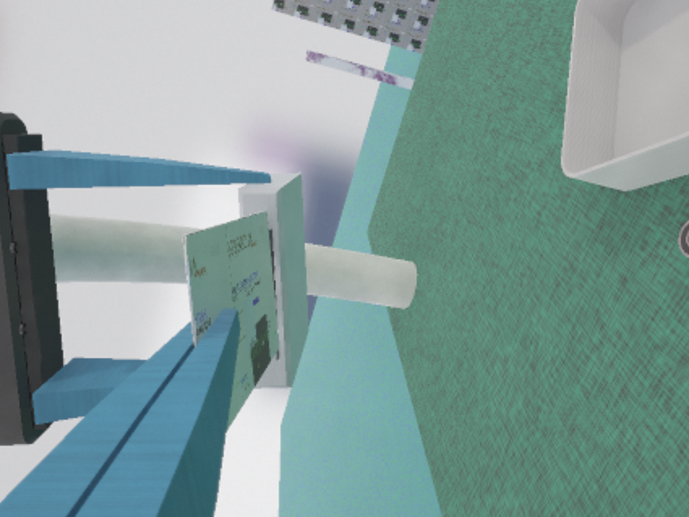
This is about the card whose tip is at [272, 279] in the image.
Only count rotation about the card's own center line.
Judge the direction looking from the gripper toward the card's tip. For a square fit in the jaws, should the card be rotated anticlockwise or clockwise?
clockwise
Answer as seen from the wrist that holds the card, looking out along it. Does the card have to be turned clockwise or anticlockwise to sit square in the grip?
clockwise
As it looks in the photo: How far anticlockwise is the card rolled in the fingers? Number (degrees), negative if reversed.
3
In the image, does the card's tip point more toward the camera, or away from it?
away
